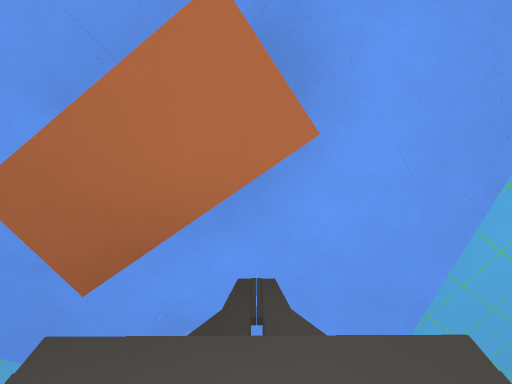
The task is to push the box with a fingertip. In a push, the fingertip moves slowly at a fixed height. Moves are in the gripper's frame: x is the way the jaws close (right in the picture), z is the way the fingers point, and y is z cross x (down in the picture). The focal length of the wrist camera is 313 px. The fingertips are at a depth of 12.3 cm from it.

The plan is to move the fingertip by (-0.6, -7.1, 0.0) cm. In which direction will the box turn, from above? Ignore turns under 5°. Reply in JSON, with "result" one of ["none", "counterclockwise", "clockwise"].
{"result": "counterclockwise"}

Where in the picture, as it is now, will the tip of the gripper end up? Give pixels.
(235, 91)

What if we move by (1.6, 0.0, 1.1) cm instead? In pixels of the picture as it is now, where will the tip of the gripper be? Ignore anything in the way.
(295, 266)

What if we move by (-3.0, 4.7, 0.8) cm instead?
(192, 357)

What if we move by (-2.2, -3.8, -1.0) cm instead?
(186, 199)
